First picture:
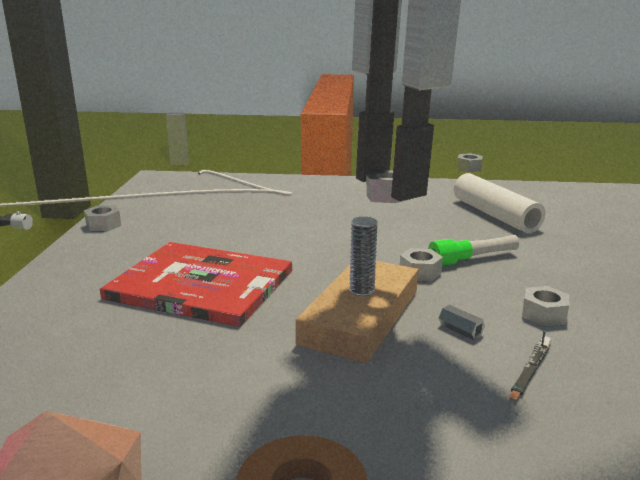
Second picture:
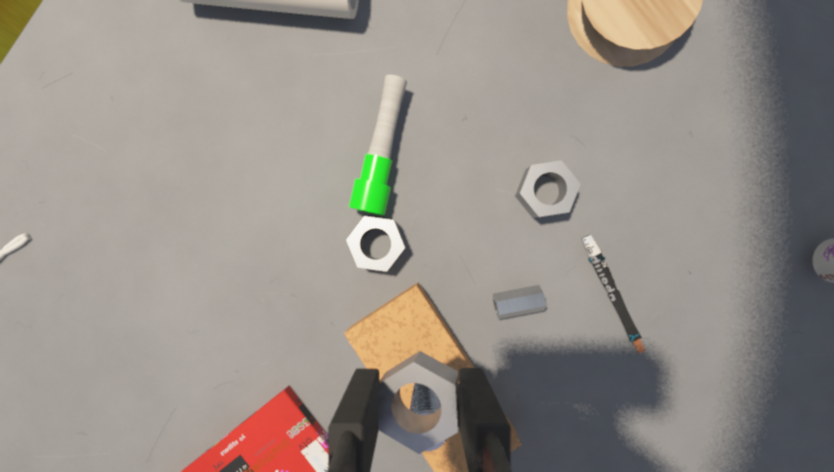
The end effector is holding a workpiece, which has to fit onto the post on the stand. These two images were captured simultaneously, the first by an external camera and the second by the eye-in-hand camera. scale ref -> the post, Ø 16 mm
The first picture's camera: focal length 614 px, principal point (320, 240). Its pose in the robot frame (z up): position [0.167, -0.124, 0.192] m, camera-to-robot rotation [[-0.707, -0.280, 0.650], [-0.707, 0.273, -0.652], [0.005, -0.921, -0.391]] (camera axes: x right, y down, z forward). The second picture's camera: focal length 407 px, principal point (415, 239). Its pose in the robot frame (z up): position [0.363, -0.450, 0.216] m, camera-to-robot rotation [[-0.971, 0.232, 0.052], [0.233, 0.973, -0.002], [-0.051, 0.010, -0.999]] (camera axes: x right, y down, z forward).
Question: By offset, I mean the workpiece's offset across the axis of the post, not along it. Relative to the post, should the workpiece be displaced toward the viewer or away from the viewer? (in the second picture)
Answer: Away from the viewer

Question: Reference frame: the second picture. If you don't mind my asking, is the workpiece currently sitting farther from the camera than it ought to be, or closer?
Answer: closer

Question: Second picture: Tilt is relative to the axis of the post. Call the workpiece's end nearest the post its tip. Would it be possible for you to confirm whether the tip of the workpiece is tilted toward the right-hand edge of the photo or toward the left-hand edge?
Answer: It is tilted toward the right-hand edge.

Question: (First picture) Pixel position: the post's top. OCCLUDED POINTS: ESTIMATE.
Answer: (364, 220)

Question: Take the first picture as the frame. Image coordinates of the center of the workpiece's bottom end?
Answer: (390, 197)

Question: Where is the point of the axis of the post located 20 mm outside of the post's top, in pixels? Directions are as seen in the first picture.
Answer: (365, 188)

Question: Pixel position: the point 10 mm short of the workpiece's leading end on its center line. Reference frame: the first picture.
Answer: (389, 181)

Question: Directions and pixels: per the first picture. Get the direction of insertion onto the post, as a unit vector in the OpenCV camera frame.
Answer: [-0.01, 0.92, 0.39]

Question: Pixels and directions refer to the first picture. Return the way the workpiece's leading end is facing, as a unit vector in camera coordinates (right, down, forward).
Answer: [0.06, 0.95, 0.29]

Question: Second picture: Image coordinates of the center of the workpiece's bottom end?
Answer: (422, 392)

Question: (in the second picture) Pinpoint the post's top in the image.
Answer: (427, 431)

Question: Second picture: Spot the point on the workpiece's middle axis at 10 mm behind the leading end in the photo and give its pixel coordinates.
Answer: (418, 403)

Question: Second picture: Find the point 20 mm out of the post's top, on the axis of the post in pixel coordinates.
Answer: (426, 461)

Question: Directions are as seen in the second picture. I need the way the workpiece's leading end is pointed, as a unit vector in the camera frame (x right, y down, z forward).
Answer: [0.17, -0.01, 0.99]

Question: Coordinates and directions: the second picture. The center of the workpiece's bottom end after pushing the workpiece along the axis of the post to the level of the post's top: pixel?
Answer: (423, 381)

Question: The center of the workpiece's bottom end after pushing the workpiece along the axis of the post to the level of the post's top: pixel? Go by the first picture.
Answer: (389, 214)

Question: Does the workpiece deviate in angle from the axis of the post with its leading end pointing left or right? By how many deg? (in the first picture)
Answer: Right, 4.1°

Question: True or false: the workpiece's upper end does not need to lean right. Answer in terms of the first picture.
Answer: false
